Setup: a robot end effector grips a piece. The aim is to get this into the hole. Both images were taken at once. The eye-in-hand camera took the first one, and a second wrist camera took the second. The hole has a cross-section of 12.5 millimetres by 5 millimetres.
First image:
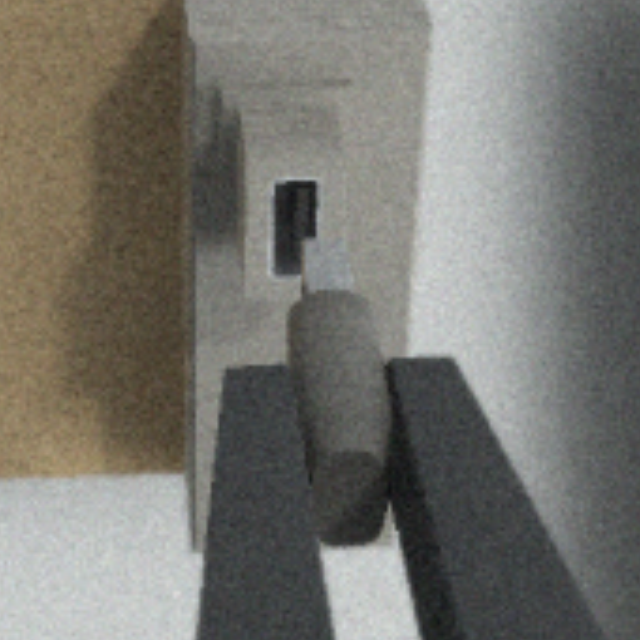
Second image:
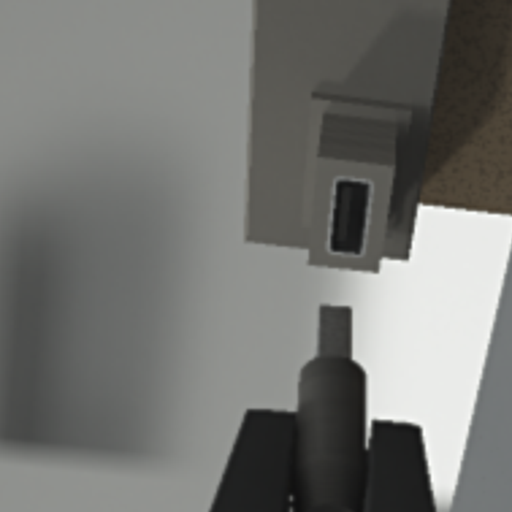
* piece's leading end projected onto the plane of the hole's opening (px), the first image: x=301, y=186
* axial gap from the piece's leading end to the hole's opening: 22.0 mm
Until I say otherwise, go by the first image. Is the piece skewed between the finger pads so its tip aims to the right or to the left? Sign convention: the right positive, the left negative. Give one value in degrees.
3
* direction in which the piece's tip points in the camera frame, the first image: [0.06, -0.58, 0.82]
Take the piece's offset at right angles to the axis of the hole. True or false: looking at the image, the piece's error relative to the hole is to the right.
True
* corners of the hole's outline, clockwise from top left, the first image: x=274, y=181, x=318, y=180, x=314, y=275, x=271, y=276
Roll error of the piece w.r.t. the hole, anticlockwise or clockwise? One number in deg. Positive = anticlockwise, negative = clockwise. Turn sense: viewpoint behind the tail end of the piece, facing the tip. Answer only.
2
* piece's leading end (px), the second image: x=333, y=339
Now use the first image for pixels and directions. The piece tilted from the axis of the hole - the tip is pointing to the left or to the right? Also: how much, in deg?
right, 2°
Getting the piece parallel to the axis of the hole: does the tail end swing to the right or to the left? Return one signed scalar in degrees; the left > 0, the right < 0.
-2
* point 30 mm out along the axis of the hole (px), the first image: x=322, y=375
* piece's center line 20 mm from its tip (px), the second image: x=330, y=439
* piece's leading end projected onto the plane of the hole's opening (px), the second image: x=341, y=248
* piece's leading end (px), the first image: x=322, y=288
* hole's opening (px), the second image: x=349, y=217
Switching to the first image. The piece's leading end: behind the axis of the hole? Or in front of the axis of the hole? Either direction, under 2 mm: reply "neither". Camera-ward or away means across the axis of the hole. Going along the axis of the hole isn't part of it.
in front
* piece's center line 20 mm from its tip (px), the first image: x=336, y=397
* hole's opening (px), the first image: x=294, y=229
